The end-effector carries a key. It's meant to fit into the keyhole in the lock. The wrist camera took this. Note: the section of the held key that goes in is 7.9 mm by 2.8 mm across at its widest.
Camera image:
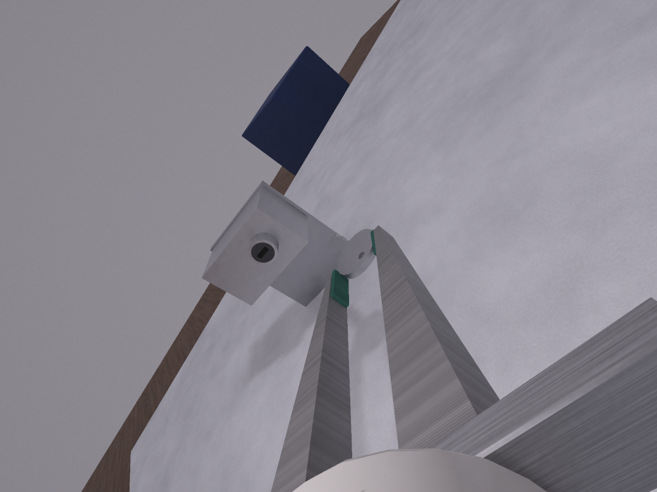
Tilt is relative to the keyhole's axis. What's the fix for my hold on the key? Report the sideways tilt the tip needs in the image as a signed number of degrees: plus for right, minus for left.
14°
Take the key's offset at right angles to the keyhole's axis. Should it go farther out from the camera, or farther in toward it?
Farther out from the camera, 14 mm.
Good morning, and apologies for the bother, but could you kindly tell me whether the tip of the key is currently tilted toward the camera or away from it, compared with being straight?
Away
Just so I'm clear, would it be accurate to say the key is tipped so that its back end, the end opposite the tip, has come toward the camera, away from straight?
Yes
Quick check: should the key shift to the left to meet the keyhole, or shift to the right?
It should shift to the left.
